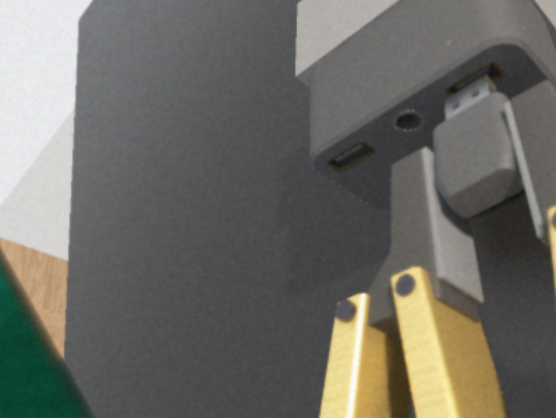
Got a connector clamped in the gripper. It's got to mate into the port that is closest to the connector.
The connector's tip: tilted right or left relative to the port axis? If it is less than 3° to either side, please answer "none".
none
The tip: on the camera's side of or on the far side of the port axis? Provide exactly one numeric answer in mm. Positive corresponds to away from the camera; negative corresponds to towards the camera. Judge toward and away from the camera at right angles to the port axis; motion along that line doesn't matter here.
-1
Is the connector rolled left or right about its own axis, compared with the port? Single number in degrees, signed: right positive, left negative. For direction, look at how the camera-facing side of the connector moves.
1
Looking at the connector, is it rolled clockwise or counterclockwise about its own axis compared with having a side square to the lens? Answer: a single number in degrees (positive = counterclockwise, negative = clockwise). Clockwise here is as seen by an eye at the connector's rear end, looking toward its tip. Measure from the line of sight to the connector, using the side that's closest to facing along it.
26
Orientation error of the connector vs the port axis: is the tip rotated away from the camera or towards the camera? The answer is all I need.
Away
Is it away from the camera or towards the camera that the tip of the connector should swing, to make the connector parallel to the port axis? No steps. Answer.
Towards
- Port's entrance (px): [474, 82]
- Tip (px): [469, 93]
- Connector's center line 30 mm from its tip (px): [482, 174]
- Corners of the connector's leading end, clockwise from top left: [443, 100], [485, 73], [495, 86], [453, 112]
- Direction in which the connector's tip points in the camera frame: [0.04, -0.66, 0.75]
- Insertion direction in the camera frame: [-0.06, -0.80, 0.60]
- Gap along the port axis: 4 mm
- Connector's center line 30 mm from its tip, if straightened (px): [492, 194]
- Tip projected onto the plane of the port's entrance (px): [466, 81]
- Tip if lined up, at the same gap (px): [477, 93]
